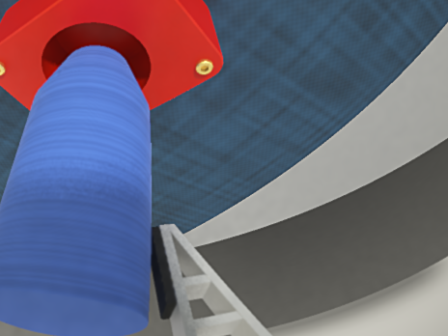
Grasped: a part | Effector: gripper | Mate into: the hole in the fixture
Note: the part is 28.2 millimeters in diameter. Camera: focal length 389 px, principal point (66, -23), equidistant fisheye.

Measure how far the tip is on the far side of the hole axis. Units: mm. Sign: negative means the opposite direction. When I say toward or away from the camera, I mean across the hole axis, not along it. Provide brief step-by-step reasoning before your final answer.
Tip at (96, 72), hole at (95, 68)
Gap along the axis ≈ 0.5 mm
Pushed straight in, it lands at (96, 71)
Its miss has a component of 3.0 px farther from the camera
Scale that way ≈ 2.77 px/mm
Offset = 3.0 / 2.77 = 1.1 mm
So: 1.1
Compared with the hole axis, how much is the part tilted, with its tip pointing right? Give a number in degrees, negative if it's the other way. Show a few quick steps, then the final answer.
Tip at (96, 72)
50 mm back along its center line: (71, 239)
If it were straight, that would be at (69, 243)
The difference has a component of 1.5 px right
At about 5.54 px/mm, that's 1.5 / 5.54 = 0.3 mm
Its back end leans asin(0.3 / 50) = 0° that way
So: 0
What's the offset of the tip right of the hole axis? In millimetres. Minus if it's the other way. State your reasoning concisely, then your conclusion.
Tip at (96, 72), hole at (95, 68)
Gap along the axis ≈ 0.5 mm
Pushed straight in, it lands at (96, 71)
Its miss has a component of 1.6 px right
Scale that way ≈ 3.67 px/mm
Offset = 1.6 / 3.67 = 0.4 mm
So: 0.4
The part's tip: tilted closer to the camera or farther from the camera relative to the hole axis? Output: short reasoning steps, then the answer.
If it were straight, the part would be seen about 41° from end-on
It's seen about 39° from end-on
Its back end leans 41 - 39 = 2° closer to the camera, so its tip points farther from the camera
So: farther
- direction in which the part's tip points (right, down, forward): [0.14, -0.42, 0.90]
